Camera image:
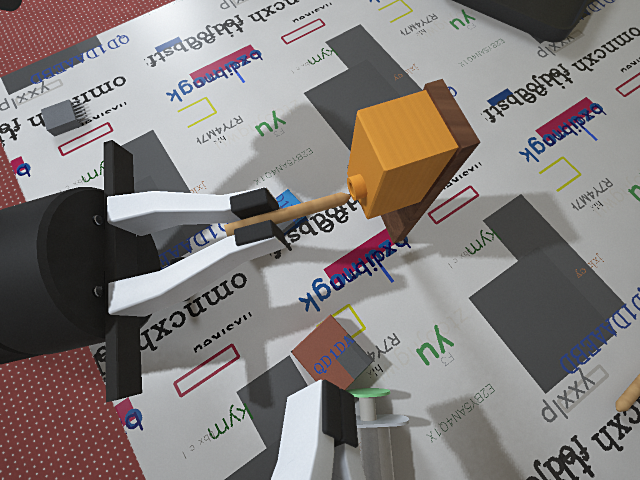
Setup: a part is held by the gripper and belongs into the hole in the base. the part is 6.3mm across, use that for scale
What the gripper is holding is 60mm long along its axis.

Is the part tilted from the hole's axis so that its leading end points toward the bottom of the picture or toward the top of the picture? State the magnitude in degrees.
down, 2.5°
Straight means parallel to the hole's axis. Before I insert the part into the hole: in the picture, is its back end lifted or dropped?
Lifted
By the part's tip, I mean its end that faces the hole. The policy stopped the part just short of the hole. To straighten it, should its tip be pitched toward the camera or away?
Its tip should be pitched toward the camera.
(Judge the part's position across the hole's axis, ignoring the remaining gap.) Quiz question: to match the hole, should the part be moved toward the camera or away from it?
Toward it
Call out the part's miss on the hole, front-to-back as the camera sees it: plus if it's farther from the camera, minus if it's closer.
+4 mm
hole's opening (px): (351, 189)
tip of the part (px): (349, 196)
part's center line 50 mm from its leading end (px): (248, 225)
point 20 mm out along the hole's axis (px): (311, 202)
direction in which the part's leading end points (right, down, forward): [0.94, -0.29, 0.17]
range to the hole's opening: 15.7 cm
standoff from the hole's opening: 1 mm
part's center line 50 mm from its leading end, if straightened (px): (250, 229)
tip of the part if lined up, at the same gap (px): (349, 189)
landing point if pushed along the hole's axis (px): (351, 195)
